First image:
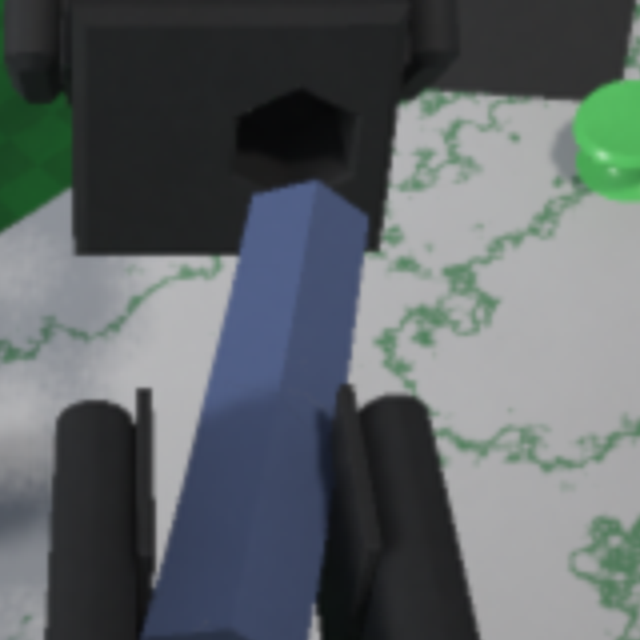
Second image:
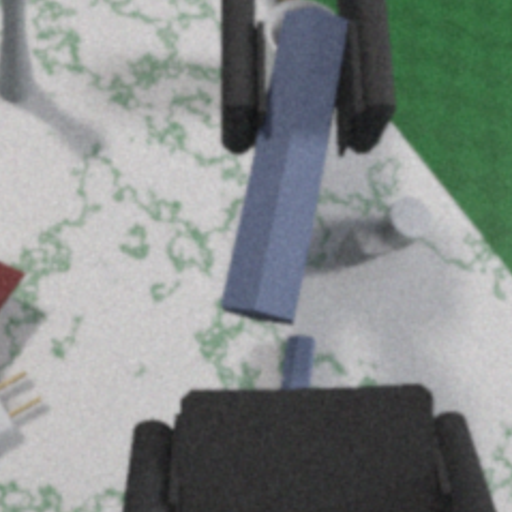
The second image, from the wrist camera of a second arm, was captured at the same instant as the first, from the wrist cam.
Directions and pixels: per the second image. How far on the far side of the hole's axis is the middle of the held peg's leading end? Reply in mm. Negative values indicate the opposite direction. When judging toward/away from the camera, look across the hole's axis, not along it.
2.1

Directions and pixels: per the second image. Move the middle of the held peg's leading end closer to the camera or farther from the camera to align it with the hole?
Closer
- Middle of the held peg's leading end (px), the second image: (257, 316)
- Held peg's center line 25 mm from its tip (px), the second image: (286, 175)
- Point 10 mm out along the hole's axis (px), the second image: (257, 329)
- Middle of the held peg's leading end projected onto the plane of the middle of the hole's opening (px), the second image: (257, 389)
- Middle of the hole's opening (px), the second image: (257, 389)
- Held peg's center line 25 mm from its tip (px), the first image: (273, 402)
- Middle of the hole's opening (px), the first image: (295, 147)

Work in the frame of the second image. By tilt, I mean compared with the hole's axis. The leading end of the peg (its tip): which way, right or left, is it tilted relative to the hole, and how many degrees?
Left, 12°

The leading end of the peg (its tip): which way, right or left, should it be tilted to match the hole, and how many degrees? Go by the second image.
Right, 12°
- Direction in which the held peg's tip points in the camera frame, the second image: [-0.21, 0.89, -0.40]
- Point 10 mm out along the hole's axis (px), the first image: (305, 202)
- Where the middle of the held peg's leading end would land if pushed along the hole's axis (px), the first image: (292, 163)
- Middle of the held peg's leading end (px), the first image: (304, 232)

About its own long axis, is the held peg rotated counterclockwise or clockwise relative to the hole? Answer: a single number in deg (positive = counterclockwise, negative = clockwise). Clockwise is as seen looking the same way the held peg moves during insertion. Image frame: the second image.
-6
